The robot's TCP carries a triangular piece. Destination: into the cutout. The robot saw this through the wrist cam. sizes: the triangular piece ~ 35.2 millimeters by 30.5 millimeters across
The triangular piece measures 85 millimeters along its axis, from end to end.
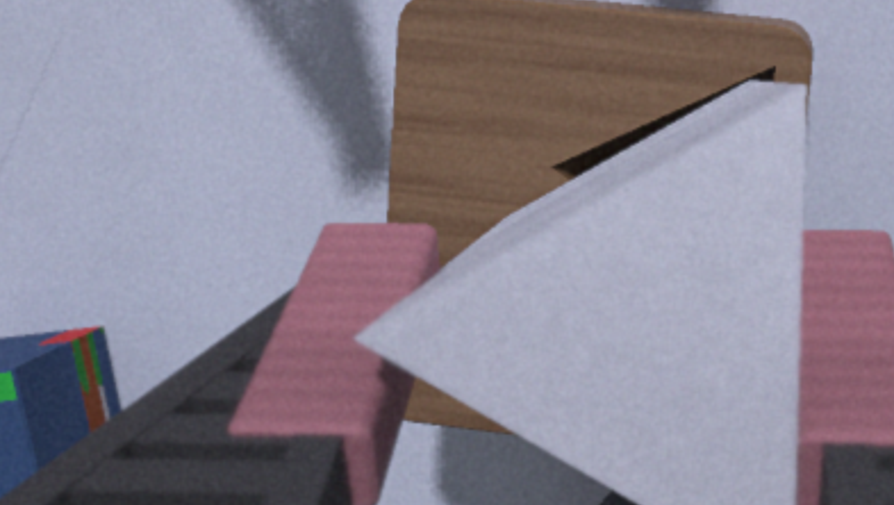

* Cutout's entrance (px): [691, 182]
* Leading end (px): [666, 218]
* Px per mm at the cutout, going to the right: 6.5
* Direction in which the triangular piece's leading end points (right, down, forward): [0.01, -0.13, 0.99]
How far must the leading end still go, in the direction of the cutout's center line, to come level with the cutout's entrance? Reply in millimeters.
Hard to tell from nearly end-on: roughly 28 to 50 mm. A look from the side would settle it.
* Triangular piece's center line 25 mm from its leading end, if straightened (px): [643, 254]
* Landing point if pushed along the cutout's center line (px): [691, 179]
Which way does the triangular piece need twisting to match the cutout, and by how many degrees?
Clockwise, 5°
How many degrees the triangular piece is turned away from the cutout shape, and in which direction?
5° counterclockwise
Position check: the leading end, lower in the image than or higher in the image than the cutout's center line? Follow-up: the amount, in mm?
0.4 mm higher
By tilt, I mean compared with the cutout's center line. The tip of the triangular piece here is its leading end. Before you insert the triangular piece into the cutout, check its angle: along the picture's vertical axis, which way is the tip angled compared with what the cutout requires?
Down
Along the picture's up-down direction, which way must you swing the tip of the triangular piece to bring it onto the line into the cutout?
Upward
